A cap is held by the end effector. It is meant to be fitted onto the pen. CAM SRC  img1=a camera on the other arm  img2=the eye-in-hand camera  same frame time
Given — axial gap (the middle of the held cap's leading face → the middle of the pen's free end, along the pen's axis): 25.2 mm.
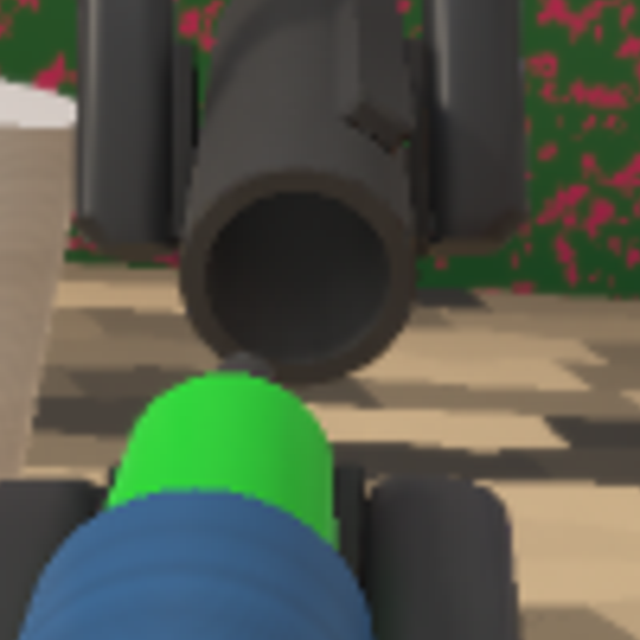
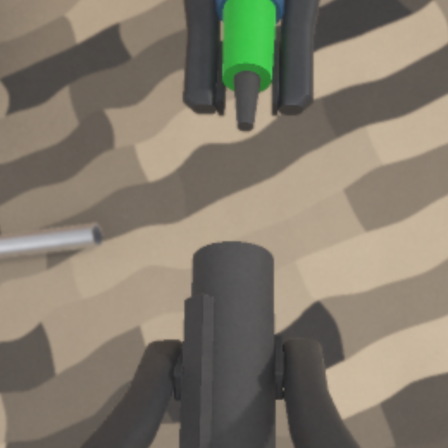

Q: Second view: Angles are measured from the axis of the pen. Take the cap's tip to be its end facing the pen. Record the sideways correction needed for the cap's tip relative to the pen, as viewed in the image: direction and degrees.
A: Right, 2°
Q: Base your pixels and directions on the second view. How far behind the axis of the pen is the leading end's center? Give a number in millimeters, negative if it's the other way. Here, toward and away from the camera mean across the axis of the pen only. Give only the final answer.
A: +3.6
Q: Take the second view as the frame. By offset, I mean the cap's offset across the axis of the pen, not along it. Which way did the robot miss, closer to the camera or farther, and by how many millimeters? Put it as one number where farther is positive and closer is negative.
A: +3.6 mm
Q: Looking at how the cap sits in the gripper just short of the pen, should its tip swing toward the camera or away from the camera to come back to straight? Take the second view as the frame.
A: Its tip should swing 2° toward the camera.
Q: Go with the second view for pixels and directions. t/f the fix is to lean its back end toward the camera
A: false
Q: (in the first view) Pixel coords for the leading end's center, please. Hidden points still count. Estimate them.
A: (297,278)
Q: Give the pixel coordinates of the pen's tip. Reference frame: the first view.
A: (244,382)
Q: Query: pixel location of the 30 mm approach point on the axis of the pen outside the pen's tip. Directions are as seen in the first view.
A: (274,201)
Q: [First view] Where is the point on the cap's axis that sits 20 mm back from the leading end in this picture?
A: (300,171)
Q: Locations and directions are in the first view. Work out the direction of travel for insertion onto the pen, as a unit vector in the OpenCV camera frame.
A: [-0.03, 0.31, -0.95]
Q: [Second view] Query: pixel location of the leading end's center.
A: (233,257)
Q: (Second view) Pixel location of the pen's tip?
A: (245,127)
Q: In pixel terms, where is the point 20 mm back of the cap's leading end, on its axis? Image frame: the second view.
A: (232,364)
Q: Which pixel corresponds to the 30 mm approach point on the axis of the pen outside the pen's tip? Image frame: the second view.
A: (239,275)
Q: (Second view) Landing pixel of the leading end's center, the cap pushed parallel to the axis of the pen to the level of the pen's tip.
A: (238,137)
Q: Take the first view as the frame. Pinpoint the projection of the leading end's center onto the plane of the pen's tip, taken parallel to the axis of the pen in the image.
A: (277,445)
